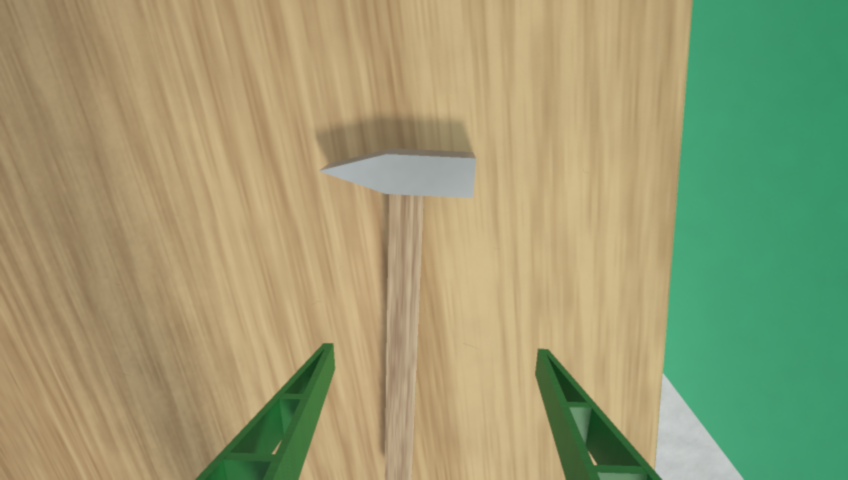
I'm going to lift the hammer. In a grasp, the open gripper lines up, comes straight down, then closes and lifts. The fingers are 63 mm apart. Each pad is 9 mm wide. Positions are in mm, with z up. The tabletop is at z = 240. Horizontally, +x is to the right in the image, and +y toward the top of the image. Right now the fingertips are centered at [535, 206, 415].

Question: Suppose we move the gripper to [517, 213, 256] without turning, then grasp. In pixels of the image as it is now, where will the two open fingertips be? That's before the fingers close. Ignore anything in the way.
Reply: [361, 201] and [458, 203]

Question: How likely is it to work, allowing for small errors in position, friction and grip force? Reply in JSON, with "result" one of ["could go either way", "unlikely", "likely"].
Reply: {"result": "could go either way"}

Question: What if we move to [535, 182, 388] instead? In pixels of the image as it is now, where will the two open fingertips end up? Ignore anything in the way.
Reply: [354, 367] and [516, 371]

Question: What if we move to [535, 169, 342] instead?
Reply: [372, 332] and [499, 335]

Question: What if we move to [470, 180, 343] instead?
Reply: [239, 312] and [366, 315]

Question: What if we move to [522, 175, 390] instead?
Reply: [320, 384] and [481, 388]

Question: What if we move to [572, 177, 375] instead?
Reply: [449, 358] and [600, 362]

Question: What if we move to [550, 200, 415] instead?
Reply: [381, 372] and [581, 377]

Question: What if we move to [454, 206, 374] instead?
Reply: [160, 292] and [313, 295]

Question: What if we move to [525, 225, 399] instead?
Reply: [312, 277] and [500, 281]
